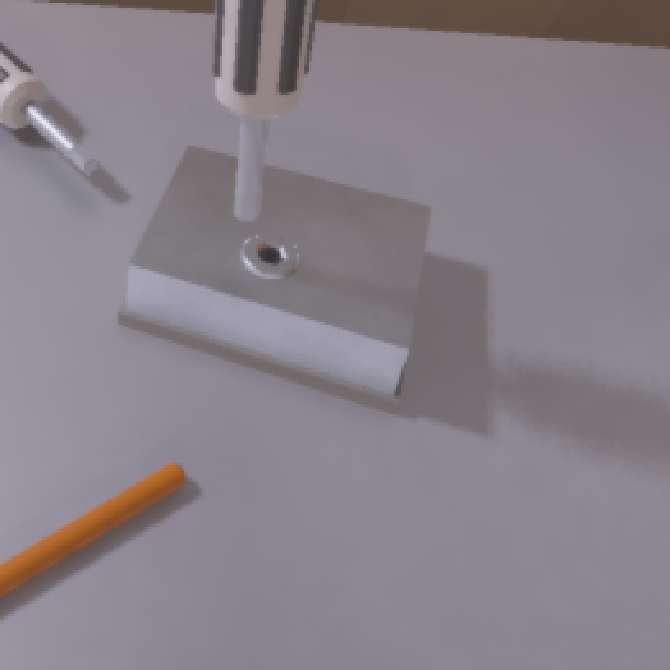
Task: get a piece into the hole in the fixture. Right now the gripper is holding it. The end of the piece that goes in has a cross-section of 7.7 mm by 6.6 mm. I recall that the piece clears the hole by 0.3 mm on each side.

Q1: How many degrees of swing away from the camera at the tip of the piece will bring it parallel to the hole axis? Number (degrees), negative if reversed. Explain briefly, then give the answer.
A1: If it were straight, the piece would be seen about 48° from end-on
It's seen about 49° from end-on
Its back end leans 49 - 48 = 1° away from the camera, so its tip points toward the camera
=> 1
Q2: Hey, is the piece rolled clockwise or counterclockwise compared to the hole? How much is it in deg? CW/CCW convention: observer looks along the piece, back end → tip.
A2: Hard to tell from this view: somewhere between 11° clockwise and 24° counterclockwise. I'd look again from closer, or from another side.
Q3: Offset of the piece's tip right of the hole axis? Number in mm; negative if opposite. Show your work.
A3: Tip at (246, 215), hole at (270, 253)
Gap along the axis ≈ 16.3 mm
Pushed straight in, it lands at (240, 253)
Its miss has a component of 30.0 px left
Scale that way ≈ 3.3 px/mm
Offset = 30.0 / 3.3 = 9.1 mm
=> -9.1
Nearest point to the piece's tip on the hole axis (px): (278, 215)
